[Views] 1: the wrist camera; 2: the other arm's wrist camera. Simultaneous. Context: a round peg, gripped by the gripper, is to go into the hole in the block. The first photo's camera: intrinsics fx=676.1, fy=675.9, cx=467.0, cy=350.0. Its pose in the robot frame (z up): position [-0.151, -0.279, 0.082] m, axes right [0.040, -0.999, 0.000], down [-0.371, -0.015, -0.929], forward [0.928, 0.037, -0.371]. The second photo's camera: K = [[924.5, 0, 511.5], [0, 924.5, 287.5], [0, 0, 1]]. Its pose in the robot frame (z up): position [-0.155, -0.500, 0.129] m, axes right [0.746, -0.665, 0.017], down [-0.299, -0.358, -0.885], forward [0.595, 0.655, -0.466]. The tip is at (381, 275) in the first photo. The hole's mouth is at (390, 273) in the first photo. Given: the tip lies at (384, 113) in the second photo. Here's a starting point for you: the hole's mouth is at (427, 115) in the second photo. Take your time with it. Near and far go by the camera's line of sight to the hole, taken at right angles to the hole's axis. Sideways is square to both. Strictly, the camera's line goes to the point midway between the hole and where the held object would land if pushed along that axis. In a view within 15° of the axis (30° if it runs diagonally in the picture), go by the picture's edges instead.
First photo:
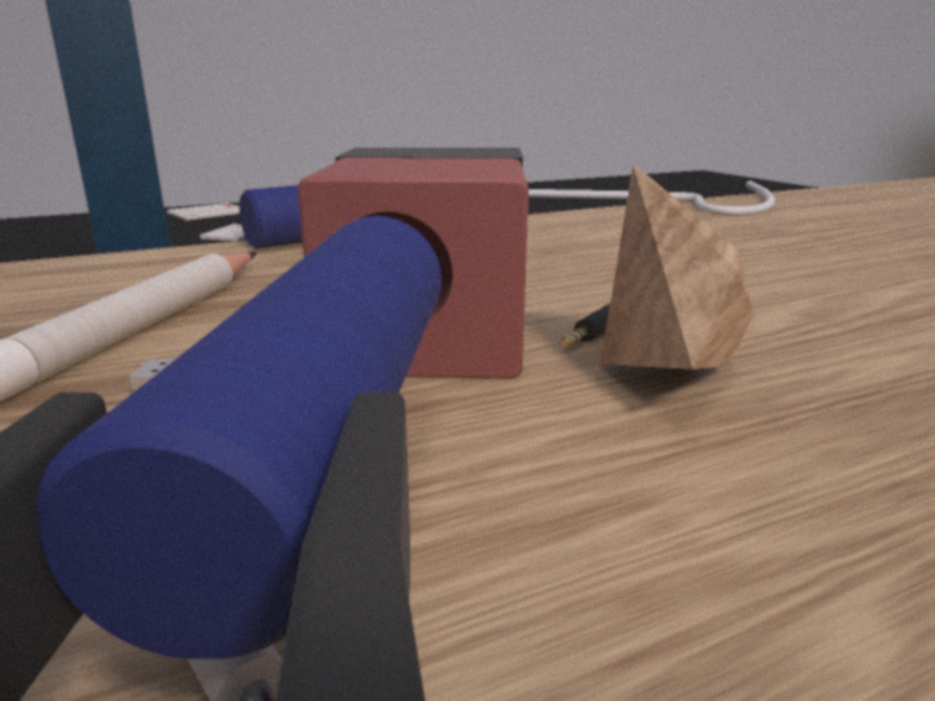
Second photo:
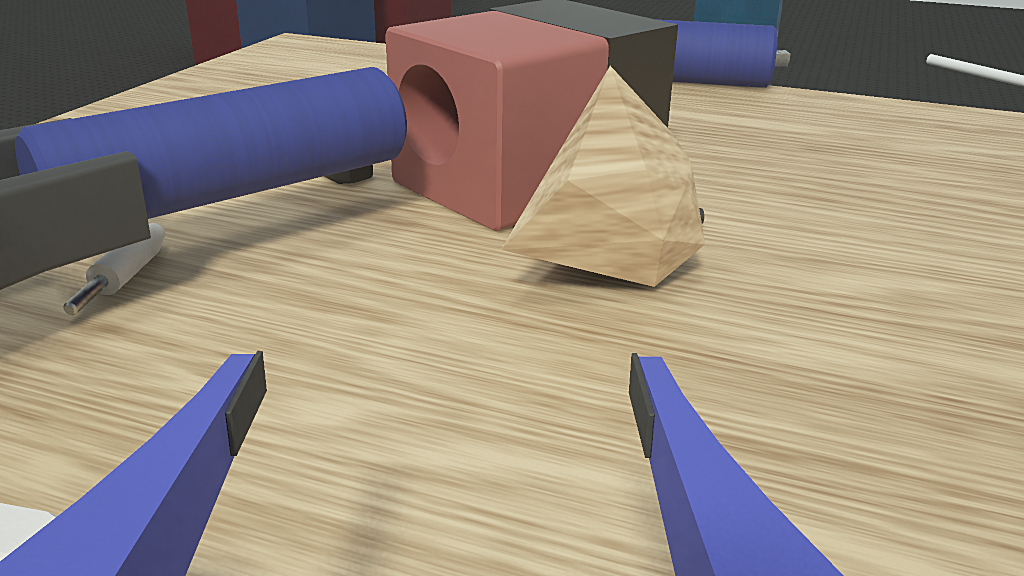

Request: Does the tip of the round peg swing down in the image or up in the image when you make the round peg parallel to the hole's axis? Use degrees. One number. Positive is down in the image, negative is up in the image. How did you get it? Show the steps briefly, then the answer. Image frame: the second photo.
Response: Tip at (384, 113)
50 mm back along its center line: (242, 142)
If it were straight, that would be at (245, 144)
The difference has a component of 2.3 px up in the image
At about 3.42 px/mm, that's 2.3 / 3.42 = 0.7 mm
Its back end leans asin(0.7 / 50) = 1° that way, so its tip points down in the image
Answer: -1

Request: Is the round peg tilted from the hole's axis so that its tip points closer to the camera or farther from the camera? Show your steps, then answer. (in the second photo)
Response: If it were straight, the round peg would be seen about 58° from end-on
It's seen about 60° from end-on
Its back end leans 60 - 58 = 2° farther from the camera, so its tip points closer to the camera
Answer: Closer

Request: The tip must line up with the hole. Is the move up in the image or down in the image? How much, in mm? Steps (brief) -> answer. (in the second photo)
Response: Tip at (384, 113), hole at (427, 115)
Gap along the axis ≈ 17.9 mm
Pushed straight in, it lands at (427, 103)
Its miss has a component of 11.6 px up in the image
Scale that way ≈ 2.98 px/mm
Offset = 11.6 / 2.98 = 3.9 mm
Answer: 3.9 mm down

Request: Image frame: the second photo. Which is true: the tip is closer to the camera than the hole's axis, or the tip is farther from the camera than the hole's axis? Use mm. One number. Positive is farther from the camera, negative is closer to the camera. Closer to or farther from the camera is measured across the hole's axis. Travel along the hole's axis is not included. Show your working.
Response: The second photo: tip at (384, 113), hole at (427, 115)
The first photo: tip at (381, 275), hole at (390, 273)
Let g be the gap along the axis, d the offset away from the second photo's camera, and s the offset downward in the second photo
s ≈ -3.9 mm
In the second photo it looks 13.6 mm out along the axis: 0.82 g + 0.57 d = 13.6
In the first photo it looks -1.8 mm across the axis (right is positive): -0.64 d + 0.77 s = -1.8
Solving: g = 17.9 mm, d = -1.9 mm
Answer: -1.9
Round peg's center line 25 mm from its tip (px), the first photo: (358, 306)
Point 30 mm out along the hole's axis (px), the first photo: (372, 307)
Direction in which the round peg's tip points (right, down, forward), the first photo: [0.08, -0.37, 0.92]
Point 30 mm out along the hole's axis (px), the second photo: (353, 132)
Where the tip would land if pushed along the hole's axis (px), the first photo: (391, 258)
